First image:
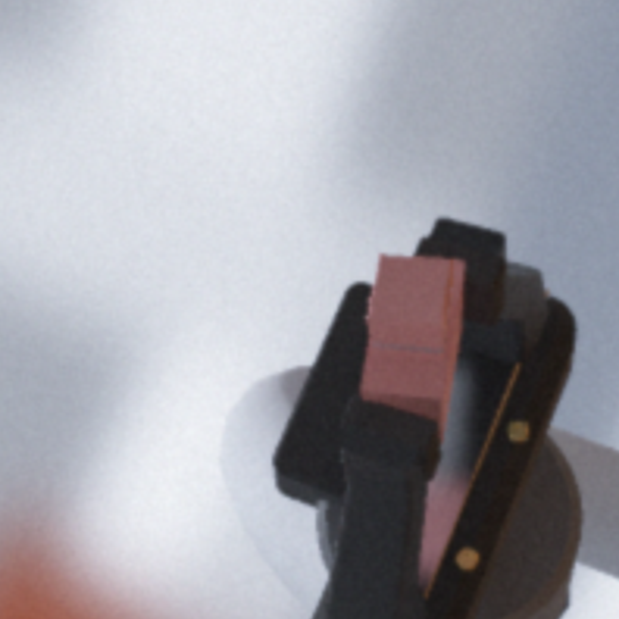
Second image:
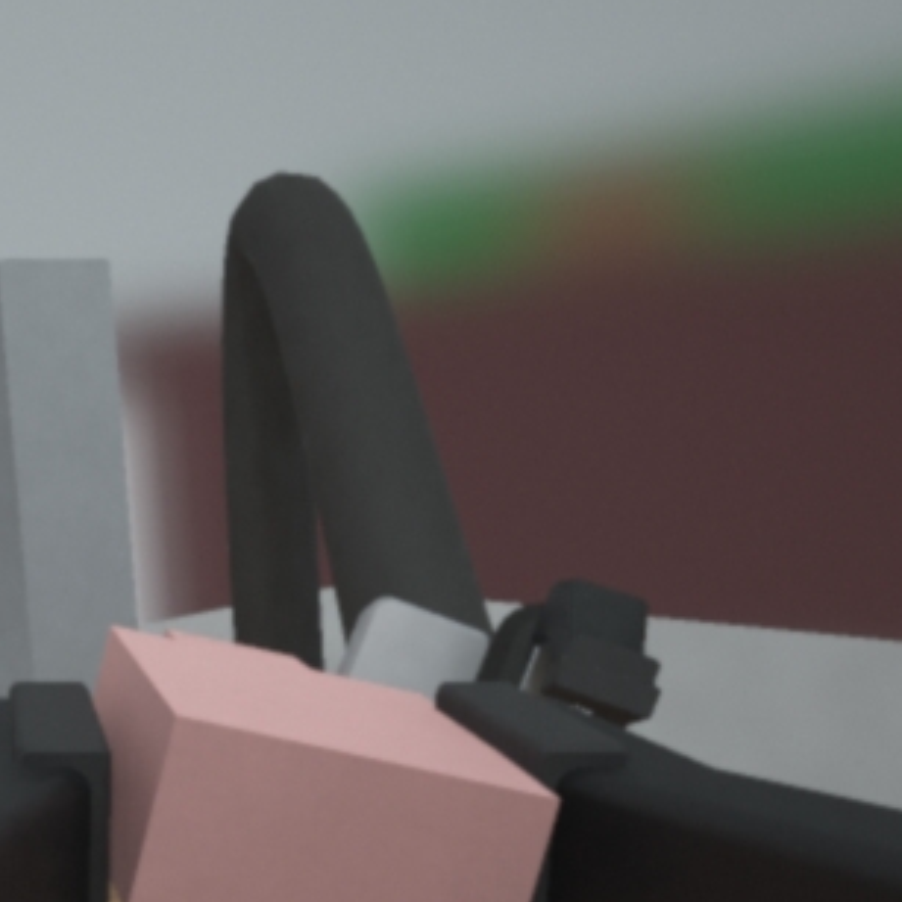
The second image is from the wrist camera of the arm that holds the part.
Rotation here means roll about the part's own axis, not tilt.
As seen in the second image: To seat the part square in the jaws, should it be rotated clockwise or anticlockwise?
anticlockwise

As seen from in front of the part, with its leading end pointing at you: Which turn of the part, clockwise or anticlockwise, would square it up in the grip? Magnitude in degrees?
13 deg clockwise

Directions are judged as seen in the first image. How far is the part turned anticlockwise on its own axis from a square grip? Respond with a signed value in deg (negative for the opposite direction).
13
